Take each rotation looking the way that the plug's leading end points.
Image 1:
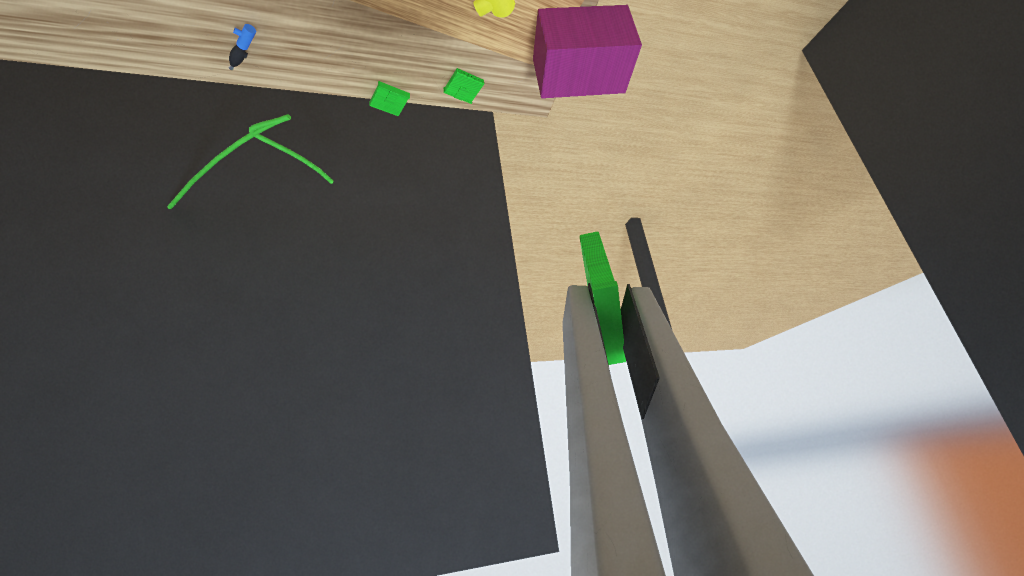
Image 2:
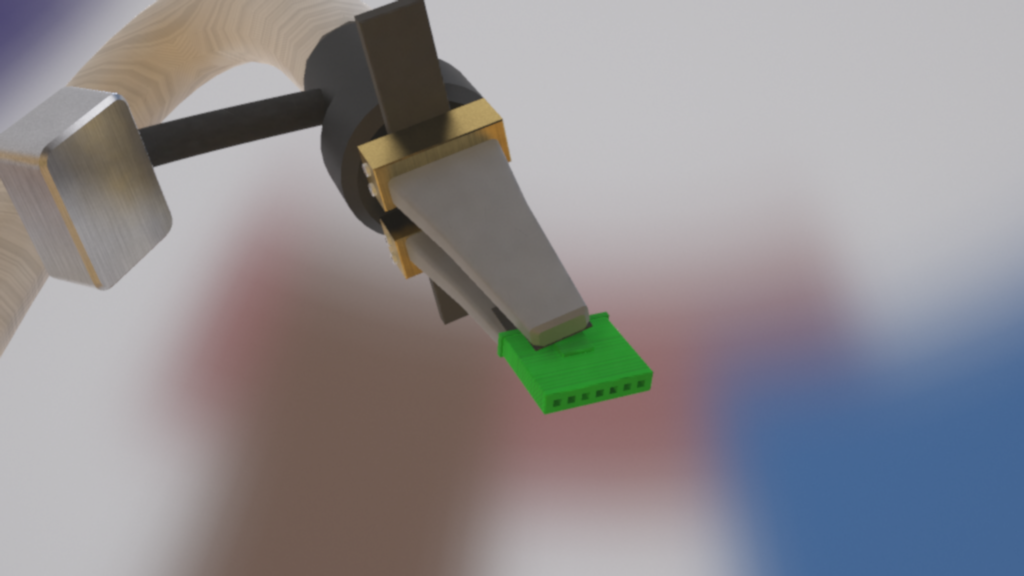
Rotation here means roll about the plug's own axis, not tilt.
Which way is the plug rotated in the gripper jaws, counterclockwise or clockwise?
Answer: counterclockwise
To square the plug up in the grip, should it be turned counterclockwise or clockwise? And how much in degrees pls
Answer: 15 deg clockwise
